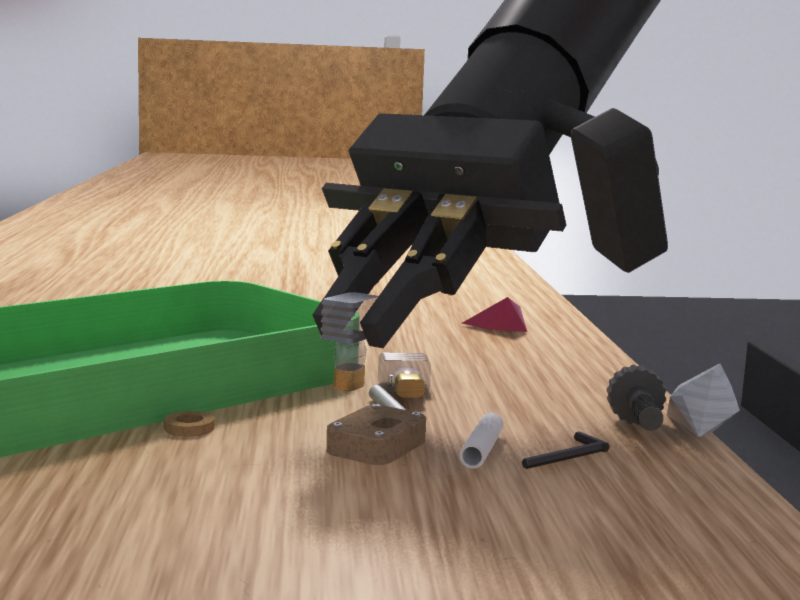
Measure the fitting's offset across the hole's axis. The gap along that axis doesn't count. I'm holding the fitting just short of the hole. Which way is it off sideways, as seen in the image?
Left.
